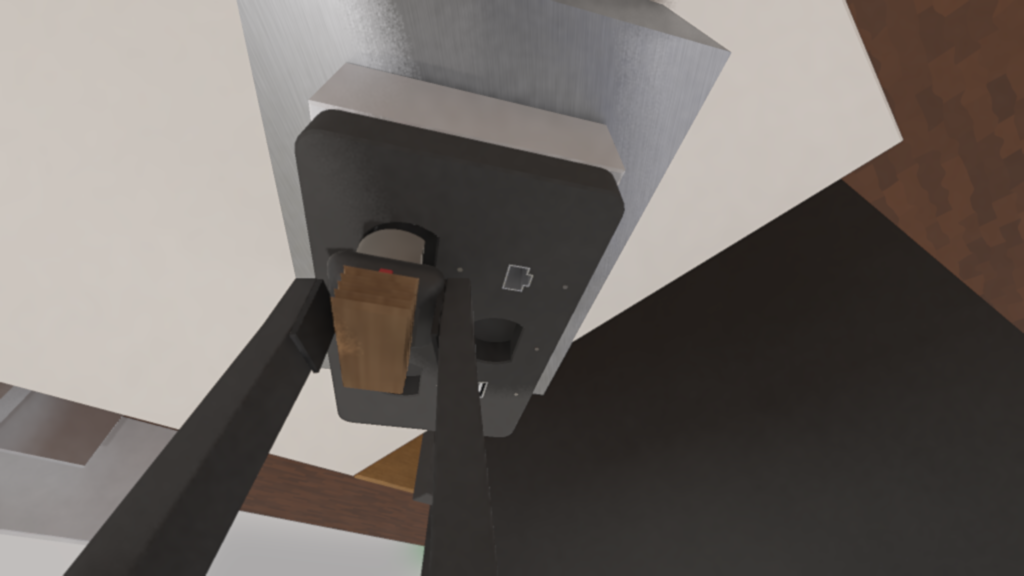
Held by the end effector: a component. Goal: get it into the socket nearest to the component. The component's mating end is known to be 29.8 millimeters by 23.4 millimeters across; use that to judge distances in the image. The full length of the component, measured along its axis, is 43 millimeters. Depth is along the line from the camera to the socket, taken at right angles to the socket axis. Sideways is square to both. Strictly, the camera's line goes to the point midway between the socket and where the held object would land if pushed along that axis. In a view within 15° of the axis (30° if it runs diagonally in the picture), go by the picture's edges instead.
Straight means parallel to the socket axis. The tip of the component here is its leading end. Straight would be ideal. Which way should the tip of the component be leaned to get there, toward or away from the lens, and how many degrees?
Away from the lens, 4°

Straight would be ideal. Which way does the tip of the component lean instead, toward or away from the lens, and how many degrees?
Toward the lens, 4°

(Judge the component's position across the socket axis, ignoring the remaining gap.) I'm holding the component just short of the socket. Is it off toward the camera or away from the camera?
It's off toward the camera.

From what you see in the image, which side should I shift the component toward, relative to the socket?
The right
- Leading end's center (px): (399, 258)
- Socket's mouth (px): (406, 260)
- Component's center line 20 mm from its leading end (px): (387, 299)
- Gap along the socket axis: 1.2 mm
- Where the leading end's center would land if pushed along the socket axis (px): (400, 256)
